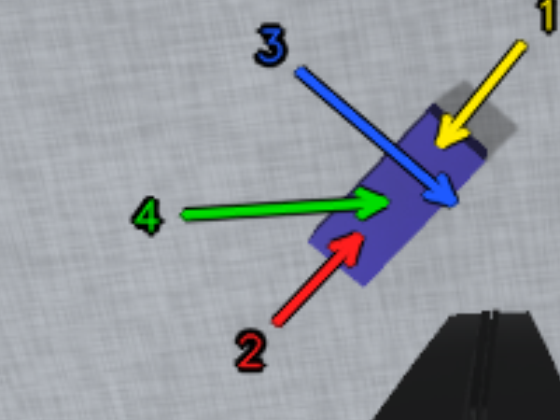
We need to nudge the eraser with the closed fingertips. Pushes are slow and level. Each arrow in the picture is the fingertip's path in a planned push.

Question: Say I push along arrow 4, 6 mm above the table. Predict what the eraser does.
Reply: It slides, and turns counterclockwise by about 25° (seen from above).
